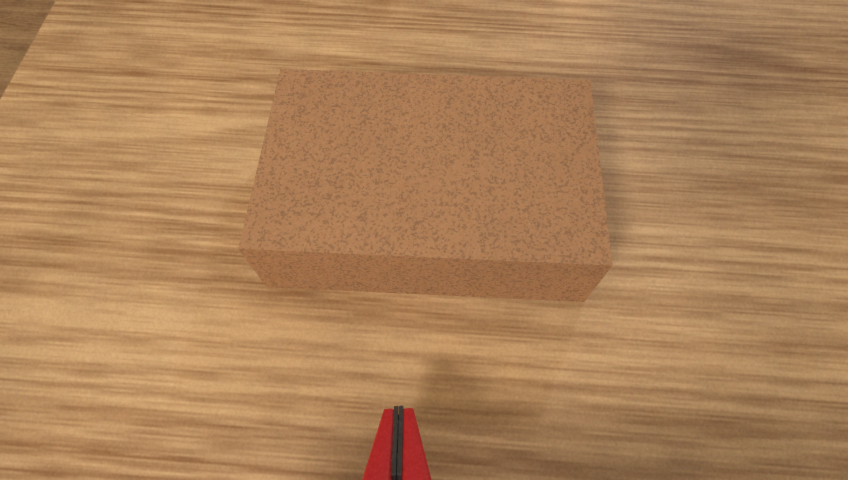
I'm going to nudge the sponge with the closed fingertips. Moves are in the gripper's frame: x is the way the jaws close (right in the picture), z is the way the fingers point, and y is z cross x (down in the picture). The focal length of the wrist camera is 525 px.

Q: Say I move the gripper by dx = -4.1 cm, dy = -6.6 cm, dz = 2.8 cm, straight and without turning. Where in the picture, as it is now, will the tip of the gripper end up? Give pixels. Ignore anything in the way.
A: (206, 123)

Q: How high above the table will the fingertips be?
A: 5.2 cm

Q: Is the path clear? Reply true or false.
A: true

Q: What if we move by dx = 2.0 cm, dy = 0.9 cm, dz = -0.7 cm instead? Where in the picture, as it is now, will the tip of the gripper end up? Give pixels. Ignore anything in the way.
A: (485, 479)

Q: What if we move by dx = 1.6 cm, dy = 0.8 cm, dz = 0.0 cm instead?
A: (469, 452)

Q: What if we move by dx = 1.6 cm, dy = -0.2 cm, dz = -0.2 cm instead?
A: (466, 425)
